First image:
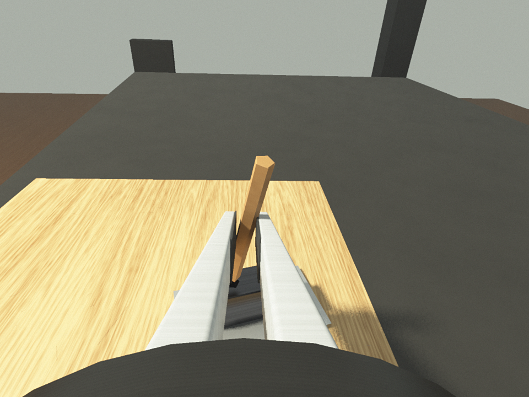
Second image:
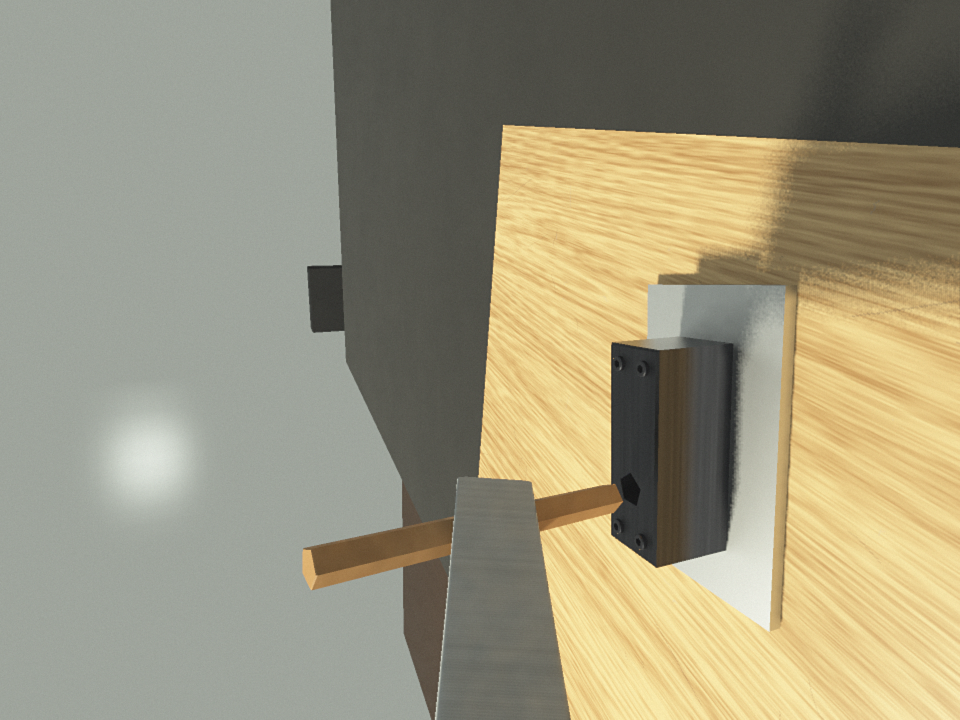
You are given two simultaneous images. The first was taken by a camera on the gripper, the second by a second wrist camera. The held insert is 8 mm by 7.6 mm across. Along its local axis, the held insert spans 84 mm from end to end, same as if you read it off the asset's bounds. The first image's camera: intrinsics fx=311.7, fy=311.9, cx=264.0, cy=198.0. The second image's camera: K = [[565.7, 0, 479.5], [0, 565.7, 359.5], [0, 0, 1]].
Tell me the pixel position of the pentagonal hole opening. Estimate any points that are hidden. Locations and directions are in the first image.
(231, 282)

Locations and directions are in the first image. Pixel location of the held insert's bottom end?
(232, 275)

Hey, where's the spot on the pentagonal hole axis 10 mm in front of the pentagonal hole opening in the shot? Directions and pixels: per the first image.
(231, 269)

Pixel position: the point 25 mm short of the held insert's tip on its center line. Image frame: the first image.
(239, 250)

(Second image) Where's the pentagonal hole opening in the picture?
(630, 489)

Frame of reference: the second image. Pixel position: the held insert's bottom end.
(611, 497)

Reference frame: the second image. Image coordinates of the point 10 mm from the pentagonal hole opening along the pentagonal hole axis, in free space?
(599, 495)

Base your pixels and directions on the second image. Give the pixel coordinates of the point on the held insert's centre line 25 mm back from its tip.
(543, 512)

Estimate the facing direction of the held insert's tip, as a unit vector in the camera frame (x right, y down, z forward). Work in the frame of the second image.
[0.81, -0.01, 0.59]

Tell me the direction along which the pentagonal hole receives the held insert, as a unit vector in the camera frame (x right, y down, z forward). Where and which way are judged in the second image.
[0.93, -0.08, 0.35]

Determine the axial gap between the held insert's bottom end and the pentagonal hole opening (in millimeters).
8.1

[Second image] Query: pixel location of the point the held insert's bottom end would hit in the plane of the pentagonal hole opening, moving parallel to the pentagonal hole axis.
(636, 492)

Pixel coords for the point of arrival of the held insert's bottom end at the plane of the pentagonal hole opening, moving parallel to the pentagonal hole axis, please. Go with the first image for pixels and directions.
(232, 285)

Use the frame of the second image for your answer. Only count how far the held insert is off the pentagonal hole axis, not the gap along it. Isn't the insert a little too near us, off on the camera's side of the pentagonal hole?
Yes

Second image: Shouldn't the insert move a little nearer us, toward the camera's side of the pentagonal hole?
No

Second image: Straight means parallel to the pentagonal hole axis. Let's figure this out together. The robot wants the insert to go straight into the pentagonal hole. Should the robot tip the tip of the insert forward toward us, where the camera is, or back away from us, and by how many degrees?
Forward toward us, 16 degrees.

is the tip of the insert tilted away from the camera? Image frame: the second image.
yes

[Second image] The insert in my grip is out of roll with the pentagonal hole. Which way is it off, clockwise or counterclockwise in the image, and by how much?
Clockwise, by 16°.
